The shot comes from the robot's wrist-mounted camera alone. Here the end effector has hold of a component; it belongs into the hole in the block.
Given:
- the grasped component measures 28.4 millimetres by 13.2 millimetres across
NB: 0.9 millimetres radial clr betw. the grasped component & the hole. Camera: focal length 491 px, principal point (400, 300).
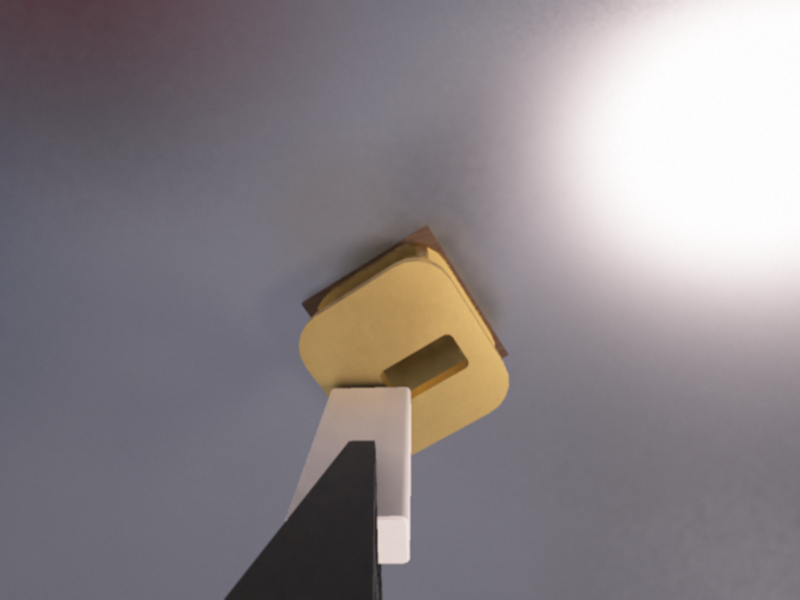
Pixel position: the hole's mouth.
(424, 369)
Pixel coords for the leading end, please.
(371, 403)
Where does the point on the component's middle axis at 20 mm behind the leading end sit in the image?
(366, 433)
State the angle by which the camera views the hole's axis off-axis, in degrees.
24 deg
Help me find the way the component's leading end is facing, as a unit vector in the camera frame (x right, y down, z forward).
[0.03, -0.28, 0.96]
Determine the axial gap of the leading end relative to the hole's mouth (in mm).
3.4 mm
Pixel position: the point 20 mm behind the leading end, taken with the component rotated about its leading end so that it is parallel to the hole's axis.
(366, 433)
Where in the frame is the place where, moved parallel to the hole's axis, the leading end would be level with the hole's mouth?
(372, 399)
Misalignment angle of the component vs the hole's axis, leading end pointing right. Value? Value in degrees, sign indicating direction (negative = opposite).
0
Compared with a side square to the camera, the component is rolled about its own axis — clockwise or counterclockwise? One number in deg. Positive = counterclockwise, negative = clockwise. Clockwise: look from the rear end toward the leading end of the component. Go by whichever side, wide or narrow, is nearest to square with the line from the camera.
12
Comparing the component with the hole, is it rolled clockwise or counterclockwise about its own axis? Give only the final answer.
clockwise
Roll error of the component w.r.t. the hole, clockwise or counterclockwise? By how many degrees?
clockwise, 31 deg
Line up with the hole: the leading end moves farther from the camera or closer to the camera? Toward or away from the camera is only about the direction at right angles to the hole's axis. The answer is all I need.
closer
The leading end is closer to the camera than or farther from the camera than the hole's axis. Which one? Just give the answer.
farther
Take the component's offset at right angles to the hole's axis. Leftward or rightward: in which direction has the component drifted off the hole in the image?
Leftward
